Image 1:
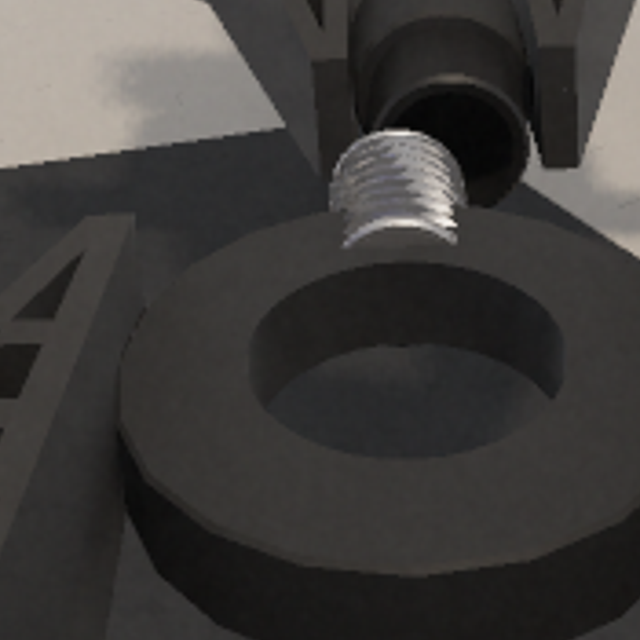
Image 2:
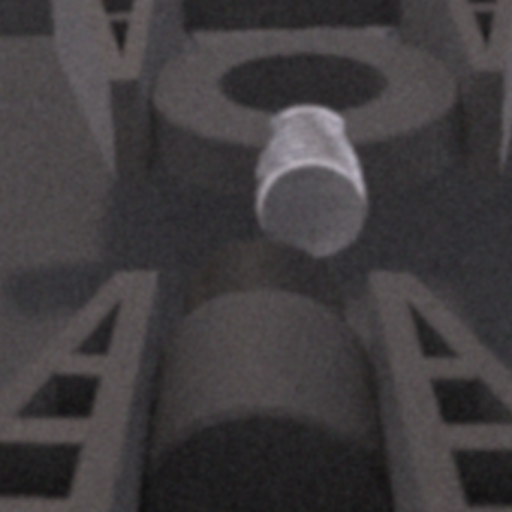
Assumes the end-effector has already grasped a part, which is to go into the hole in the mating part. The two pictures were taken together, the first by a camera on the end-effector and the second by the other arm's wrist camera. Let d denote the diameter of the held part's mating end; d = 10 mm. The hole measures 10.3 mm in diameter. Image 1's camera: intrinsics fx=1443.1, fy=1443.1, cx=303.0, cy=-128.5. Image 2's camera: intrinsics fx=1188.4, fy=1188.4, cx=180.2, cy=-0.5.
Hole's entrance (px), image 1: (450, 150)
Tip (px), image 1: (397, 186)
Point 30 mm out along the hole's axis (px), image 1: (479, 384)
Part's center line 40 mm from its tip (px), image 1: (418, 615)
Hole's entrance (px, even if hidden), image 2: (263, 308)
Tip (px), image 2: (312, 210)
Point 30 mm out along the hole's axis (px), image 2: (262, 153)
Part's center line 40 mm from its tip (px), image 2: (297, 56)
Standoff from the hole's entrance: 11.0 mm
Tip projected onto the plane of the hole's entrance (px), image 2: (318, 274)
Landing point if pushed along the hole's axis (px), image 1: (393, 118)
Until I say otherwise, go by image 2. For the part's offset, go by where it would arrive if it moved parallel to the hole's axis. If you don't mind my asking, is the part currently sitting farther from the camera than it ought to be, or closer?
closer
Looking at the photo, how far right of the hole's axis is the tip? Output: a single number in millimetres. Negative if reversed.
4.5
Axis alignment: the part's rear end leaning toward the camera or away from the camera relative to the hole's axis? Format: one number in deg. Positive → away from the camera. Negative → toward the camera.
0.0
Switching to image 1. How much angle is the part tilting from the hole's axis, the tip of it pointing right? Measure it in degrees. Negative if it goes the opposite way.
0.0
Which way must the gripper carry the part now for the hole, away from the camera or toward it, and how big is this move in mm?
Away from the camera, 3.2 mm.
